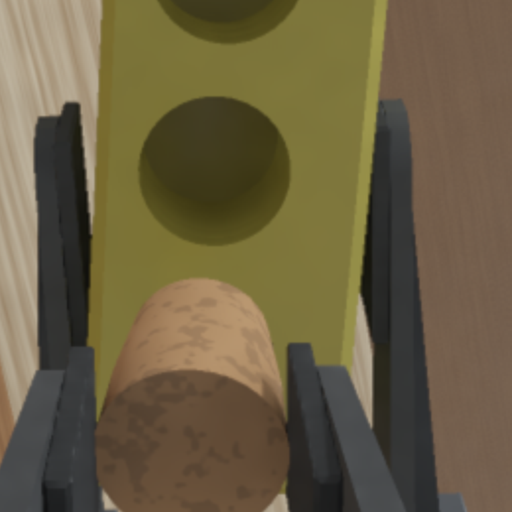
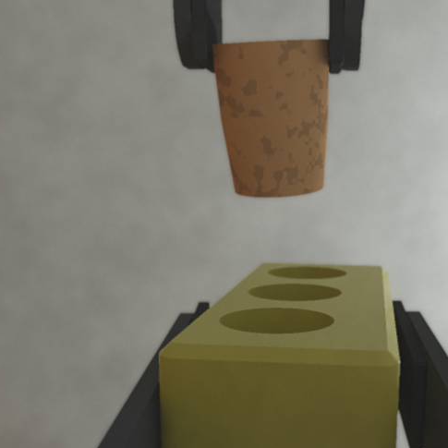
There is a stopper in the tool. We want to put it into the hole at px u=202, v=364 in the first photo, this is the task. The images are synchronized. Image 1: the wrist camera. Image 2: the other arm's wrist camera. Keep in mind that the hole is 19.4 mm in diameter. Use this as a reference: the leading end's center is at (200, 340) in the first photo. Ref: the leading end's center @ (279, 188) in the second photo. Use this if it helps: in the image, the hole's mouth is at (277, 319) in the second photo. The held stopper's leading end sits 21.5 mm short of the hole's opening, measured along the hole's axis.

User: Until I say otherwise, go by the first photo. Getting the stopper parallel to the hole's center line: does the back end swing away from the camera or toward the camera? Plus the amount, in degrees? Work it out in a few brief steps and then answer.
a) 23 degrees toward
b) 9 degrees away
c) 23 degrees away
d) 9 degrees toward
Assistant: Leading end at (200, 340)
20 mm back along its center line: (192, 431)
If it were straight, that would be at (203, 403)
The difference has a component of 27.9 px away from the camera
At about 9.13 px/mm, that's 27.9 / 9.13 = 3.1 mm
Its back end leans asin(3.1 / 20) = 9° that way, so its leading end points toward the camera
Answer: d

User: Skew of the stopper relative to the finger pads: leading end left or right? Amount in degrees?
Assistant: right, 3 degrees

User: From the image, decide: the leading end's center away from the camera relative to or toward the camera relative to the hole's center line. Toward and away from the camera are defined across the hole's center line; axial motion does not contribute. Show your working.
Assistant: The first photo: leading end at (200, 340), hole at (202, 364)
The second photo: leading end at (279, 188), hole at (277, 319)
Let g be the gap along the axis, d the offset away from the first photo's camera, and s the offset to the right in the first photo
s ≈ -0.1 mm
In the first photo it looks -2.7 mm out along the axis: 0.34 g + 0.94 d = -2.7
In the second photo it looks 23.4 mm out along the axis: 0.97 g - 0.23 d - 0.01 s = 23.4
Solving: g = 21.6 mm, d = -10.7 mm
Answer: toward

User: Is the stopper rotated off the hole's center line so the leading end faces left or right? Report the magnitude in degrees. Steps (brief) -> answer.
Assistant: Leading end at (200, 340)
20 mm back along its center line: (192, 431)
If it were straight, that would be at (203, 403)
The difference has a component of 12.1 px left
At about 9.79 px/mm, that's 12.1 / 9.79 = 1.2 mm
Its back end leans asin(1.2 / 20) = 3° that way, so its leading end points right
Answer: right, 3 degrees
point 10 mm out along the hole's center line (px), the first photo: (203, 391)
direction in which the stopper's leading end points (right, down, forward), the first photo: [0.03, -0.43, 0.90]
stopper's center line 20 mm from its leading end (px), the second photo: (272, 71)
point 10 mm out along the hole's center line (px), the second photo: (277, 260)
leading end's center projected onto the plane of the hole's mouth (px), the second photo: (278, 306)
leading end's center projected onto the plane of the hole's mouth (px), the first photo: (197, 287)

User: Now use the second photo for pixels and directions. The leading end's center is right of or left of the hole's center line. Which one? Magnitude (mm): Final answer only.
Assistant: right, 0.2 mm
